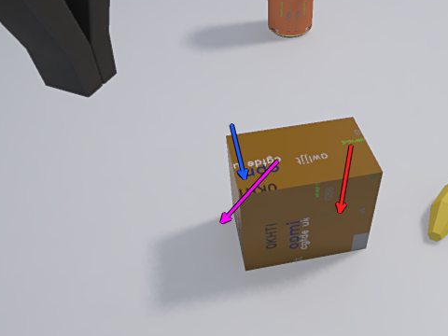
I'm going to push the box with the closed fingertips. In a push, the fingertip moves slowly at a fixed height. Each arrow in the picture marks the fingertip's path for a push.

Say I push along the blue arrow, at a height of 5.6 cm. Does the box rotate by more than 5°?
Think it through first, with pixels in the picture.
The push goes from [231, 125] to [244, 178].
In the picture, it goes mostly down.
The center of mass is at [298, 194]. Projected to the push's height, it's at [299, 178].
The push's line passes left of the center of mass.
Pushing down, left of the center of mass, turns it counterclockwise.
Answer: Yes
